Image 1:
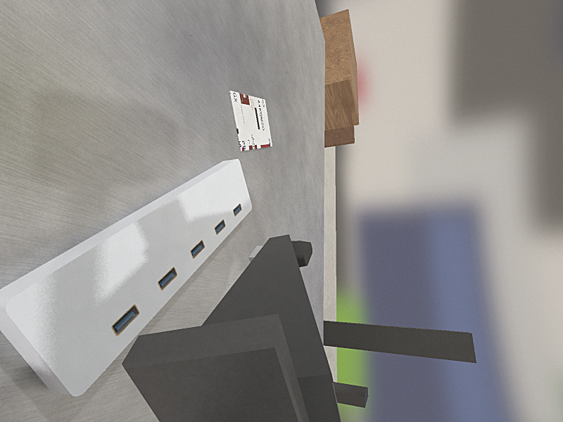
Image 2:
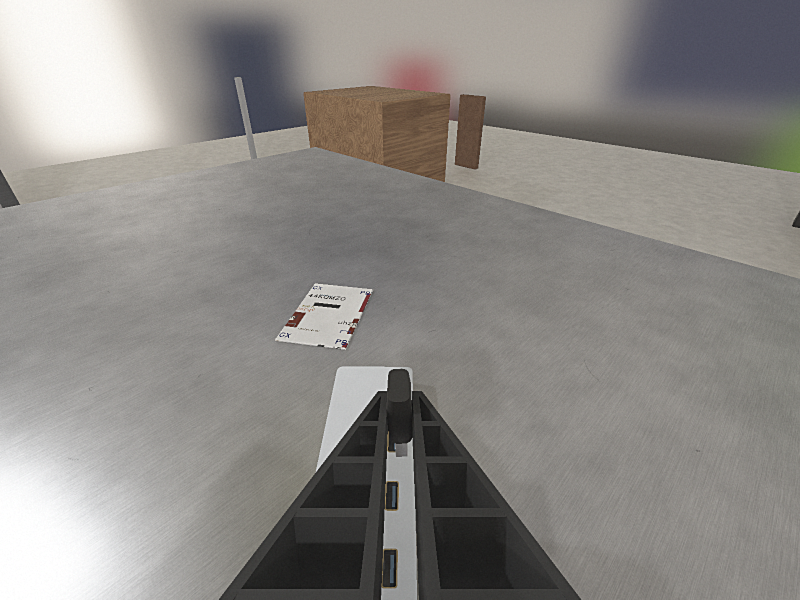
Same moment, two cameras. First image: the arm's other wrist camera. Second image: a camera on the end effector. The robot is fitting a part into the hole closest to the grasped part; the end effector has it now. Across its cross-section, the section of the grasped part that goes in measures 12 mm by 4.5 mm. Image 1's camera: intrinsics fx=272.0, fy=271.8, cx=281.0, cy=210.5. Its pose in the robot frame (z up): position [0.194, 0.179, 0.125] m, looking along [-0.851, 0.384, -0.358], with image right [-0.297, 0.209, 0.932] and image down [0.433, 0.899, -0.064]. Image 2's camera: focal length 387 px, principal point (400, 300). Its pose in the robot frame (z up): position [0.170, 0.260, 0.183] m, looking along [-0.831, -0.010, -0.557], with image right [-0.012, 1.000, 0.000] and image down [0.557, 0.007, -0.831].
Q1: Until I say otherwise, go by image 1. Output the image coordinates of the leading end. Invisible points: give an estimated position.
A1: (253, 254)
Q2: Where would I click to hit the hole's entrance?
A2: (197, 249)
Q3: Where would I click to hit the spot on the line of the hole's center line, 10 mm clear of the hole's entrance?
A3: (211, 248)
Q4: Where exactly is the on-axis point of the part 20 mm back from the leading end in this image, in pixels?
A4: (285, 254)
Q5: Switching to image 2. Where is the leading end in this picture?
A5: (401, 443)
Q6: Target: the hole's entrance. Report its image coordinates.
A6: (391, 495)
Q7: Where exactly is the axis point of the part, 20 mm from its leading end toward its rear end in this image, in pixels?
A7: (399, 410)
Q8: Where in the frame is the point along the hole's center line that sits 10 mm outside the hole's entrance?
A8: (391, 482)
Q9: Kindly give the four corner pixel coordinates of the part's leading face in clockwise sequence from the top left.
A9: (395, 430), (407, 430), (407, 457), (395, 457)
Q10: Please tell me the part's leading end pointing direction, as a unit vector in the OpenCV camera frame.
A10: [0.03, 0.81, 0.58]
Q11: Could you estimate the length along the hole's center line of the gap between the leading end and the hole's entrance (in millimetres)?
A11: 38.2
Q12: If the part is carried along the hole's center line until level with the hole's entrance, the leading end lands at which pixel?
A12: (401, 496)
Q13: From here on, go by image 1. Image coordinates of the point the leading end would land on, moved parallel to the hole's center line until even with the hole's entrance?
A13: (199, 255)
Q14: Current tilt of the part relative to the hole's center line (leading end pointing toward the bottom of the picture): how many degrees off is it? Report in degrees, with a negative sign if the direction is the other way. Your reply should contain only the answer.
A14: 1
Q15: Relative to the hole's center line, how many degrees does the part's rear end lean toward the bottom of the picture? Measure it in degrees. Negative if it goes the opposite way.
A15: -1
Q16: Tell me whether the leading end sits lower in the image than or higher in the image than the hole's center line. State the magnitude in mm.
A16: 3.8 mm lower
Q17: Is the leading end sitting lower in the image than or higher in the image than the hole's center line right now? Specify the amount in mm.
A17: 3.8 mm lower
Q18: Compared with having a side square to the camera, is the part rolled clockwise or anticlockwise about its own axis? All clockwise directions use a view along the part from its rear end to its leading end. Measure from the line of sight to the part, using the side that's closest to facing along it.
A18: anticlockwise
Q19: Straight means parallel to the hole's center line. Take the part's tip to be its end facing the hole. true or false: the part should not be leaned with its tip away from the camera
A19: true
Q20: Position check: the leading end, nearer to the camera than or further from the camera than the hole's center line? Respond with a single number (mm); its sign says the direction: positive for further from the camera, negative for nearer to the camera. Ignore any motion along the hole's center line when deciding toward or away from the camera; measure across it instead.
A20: 2.0
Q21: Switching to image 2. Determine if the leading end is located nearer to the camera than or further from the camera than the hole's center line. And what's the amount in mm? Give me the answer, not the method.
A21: 0.5 mm nearer
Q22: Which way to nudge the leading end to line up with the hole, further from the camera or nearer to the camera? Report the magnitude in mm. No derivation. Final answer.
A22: 0.5 mm further
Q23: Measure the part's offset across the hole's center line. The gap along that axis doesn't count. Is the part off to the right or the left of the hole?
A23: It's off to the right.
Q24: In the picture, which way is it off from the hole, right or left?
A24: right
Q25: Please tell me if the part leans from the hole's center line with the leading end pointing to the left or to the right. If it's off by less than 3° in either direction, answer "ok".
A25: ok
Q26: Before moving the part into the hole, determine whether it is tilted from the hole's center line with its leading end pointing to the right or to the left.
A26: right
